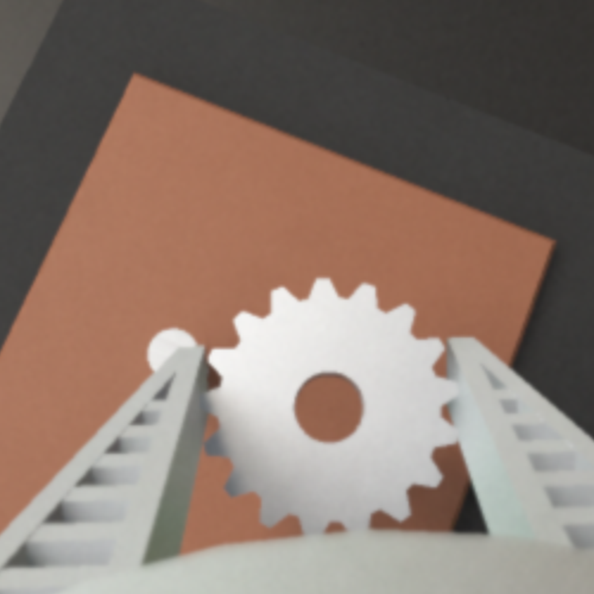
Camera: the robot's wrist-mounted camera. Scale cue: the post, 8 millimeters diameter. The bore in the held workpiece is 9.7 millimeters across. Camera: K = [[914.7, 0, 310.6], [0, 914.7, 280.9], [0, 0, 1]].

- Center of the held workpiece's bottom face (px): (328, 409)
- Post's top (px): (173, 353)
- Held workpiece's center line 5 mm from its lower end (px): (329, 407)
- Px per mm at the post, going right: 6.3
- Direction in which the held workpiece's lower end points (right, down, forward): [0.01, 0.19, 0.98]
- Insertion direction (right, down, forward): [-0.04, 0.20, 0.98]
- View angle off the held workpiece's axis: 3°

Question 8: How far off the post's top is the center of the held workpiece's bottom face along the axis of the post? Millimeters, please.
Can't tell exactly when looking along the axis: about 5 to 21 mm. A side view would settle it.
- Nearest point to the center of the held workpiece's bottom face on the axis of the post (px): (162, 341)
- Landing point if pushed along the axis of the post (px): (323, 415)

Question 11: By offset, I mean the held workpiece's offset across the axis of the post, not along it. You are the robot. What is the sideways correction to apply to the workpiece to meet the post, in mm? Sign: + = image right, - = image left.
-24 mm

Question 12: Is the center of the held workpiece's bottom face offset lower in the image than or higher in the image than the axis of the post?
Lower

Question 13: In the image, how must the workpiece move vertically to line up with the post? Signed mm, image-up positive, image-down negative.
+10 mm

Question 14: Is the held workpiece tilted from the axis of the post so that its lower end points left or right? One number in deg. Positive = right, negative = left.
+3
